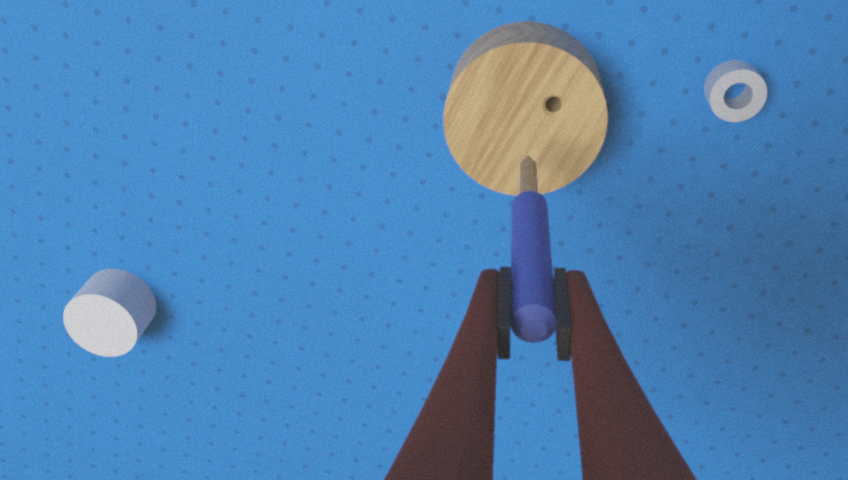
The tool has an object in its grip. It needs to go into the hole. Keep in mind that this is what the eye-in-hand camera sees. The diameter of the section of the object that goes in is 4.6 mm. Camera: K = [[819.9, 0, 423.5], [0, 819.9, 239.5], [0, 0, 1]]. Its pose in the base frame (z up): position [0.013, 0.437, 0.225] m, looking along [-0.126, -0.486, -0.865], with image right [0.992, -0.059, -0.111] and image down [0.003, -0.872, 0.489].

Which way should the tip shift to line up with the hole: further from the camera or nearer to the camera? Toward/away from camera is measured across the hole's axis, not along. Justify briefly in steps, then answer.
Tip at (527, 156), hole at (553, 105)
Gap along the axis ≈ 15.1 mm
Pushed straight in, it lands at (528, 136)
Its miss has a component of 29.2 px further from the camera
Scale that way ≈ 3.16 px/mm
Offset = 29.2 / 3.16 = 9.2 mm
Answer: Nearer
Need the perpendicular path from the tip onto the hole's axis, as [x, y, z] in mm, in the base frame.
[7.4, 9.5, 0.0]
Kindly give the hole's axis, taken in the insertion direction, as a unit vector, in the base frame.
[0.00, 0.00, -1.00]
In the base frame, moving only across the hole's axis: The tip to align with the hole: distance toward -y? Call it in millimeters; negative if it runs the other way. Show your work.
Move to the right ≈ 7.8 mm, along [1.00, 0.04, 0.00]
Move further from the camera ≈ -9.2 mm, along [0.04, -1.00, 0.00]
y: 7.8 × 0.04 + -9.2 × -1.0 = 9.5 mm
Answer: -9.5
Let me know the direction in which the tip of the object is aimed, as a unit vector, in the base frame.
[-0.01, -0.02, -1.00]
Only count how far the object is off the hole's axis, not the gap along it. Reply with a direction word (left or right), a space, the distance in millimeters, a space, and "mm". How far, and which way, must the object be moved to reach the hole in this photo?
right 7.8 mm
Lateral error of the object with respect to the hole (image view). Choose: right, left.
Left
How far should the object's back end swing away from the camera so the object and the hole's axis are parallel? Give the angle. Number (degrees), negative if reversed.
1
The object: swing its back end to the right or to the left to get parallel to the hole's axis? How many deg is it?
Left, 1 deg
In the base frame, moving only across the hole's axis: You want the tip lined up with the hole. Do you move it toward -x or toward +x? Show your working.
Move to the right ≈ 7.8 mm, along [1.00, 0.04, 0.00]
Move further from the camera ≈ -9.2 mm, along [0.04, -1.00, 0.00]
x: 7.8 × 1.0 + -9.2 × 0.04 = 7.4 mm
Answer: +x
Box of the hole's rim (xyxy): [545, 97, 561, 113]
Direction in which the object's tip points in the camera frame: [0.10, -0.47, 0.88]
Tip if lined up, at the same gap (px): (554, 124)
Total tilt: 1 deg
